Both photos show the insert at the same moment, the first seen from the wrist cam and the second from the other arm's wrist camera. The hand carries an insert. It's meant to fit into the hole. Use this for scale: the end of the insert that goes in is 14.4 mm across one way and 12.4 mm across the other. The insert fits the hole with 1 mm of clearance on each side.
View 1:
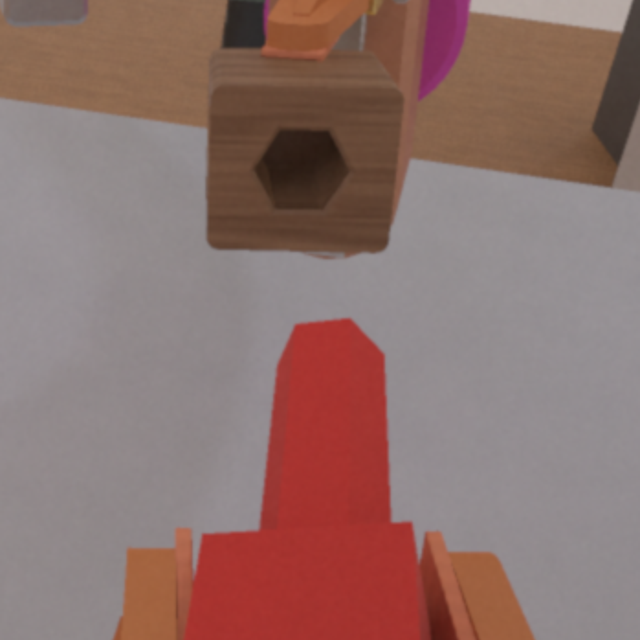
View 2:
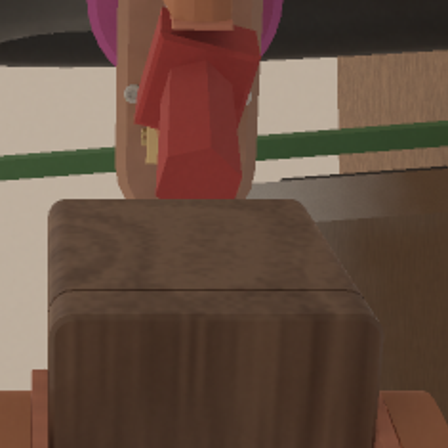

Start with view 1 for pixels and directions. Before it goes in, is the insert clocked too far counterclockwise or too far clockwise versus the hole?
counterclockwise
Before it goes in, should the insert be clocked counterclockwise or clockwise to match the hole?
clockwise
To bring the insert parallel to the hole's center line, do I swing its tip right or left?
left
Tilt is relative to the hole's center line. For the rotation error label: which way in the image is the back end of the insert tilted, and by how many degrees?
Left, 9°
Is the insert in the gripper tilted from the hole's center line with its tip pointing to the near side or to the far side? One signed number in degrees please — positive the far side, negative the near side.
-5
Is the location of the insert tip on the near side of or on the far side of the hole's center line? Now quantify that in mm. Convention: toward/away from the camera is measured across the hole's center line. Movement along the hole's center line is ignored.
9 mm to the far side
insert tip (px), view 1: (330, 359)
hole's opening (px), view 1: (302, 171)
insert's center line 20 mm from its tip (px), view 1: (326, 458)
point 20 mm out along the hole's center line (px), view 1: (313, 213)
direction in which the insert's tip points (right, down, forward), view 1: [0.17, -0.51, 0.84]
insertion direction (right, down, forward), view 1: [0.05, -0.41, 0.91]
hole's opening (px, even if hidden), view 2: (173, 328)
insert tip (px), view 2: (198, 186)
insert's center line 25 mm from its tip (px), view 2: (197, 124)
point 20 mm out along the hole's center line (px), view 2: (156, 259)
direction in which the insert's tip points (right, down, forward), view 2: [-0.12, 0.36, -0.92]
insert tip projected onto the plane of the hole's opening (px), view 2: (256, 328)
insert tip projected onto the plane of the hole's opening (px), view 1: (298, 224)
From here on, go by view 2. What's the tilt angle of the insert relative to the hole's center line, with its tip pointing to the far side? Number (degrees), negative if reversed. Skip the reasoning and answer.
4
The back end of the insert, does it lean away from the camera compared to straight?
No
